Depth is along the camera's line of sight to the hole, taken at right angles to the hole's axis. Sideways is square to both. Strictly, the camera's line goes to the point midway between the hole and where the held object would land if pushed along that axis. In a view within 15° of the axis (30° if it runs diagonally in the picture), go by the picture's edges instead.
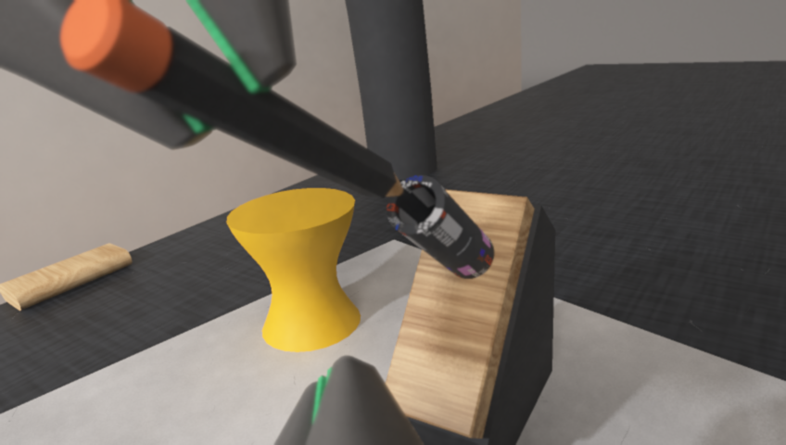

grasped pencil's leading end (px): (403, 193)
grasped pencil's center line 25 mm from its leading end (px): (360, 170)
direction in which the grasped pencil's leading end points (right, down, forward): [0.43, 0.15, 0.89]
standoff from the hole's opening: 8 mm
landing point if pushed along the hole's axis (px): (414, 203)
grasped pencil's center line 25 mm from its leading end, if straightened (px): (358, 151)

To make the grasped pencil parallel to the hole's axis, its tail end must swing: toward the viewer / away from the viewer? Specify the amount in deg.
9° away

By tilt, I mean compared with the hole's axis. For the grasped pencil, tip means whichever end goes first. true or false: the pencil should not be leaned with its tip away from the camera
true

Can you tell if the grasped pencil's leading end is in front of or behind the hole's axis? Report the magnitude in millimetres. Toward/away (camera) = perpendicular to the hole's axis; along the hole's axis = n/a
0 mm

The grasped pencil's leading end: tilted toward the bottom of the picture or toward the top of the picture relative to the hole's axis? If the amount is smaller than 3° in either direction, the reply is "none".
up

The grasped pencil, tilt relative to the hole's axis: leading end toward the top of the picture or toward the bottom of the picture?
up
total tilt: 11°
